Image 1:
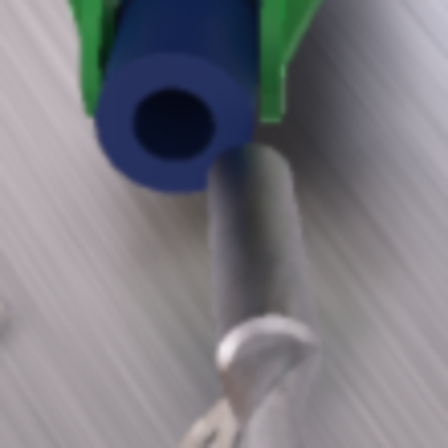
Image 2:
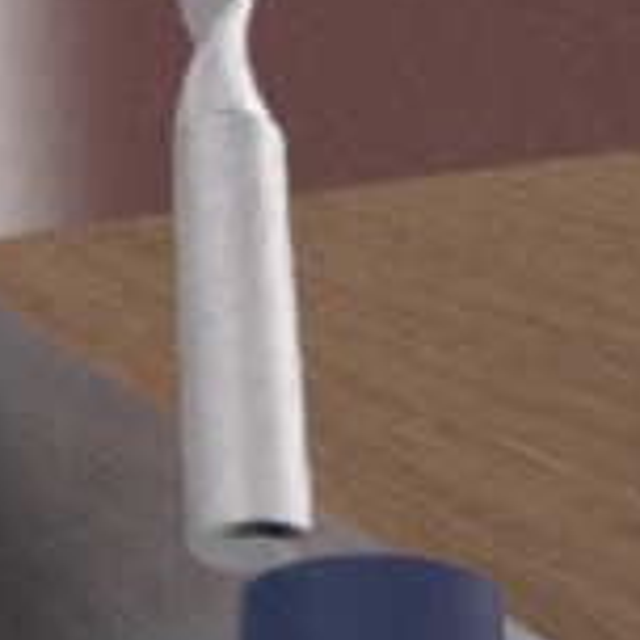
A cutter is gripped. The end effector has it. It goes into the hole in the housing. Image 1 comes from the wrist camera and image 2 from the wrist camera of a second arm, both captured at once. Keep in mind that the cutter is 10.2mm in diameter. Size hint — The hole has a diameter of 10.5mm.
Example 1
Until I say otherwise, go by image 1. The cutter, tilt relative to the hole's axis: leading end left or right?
left
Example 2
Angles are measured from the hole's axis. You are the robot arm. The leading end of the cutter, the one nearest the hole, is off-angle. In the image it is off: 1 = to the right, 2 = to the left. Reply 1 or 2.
2
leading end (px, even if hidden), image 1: (248, 177)
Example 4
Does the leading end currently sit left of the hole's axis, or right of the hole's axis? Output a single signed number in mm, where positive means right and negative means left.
10.1
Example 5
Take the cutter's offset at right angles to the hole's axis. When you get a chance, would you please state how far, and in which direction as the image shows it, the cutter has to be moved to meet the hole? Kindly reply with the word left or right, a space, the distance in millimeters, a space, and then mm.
left 10.1 mm
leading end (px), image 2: (252, 554)
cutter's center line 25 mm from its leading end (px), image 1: (261, 281)
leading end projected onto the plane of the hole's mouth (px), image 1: (250, 153)
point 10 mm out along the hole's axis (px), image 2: (371, 487)
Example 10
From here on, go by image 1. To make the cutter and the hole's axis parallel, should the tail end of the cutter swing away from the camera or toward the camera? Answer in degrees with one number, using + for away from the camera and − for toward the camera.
5
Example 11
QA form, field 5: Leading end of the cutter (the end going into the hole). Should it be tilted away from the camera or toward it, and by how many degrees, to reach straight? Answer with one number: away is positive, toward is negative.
-5°
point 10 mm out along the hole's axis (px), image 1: (165, 165)
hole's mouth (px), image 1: (173, 125)
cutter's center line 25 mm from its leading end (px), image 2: (235, 284)
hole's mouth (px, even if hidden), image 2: (371, 605)
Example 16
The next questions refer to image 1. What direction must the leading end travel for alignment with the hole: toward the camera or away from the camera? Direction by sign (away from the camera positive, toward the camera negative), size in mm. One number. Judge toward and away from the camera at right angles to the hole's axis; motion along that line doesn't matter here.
-2.5
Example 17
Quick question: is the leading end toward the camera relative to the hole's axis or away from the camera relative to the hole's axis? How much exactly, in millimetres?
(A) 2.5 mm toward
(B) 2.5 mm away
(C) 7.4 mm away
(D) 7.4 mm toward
B
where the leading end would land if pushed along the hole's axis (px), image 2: (249, 623)
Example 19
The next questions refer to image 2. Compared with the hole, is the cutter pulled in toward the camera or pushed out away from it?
Pushed out
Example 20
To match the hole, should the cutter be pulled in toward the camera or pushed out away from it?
Pulled in
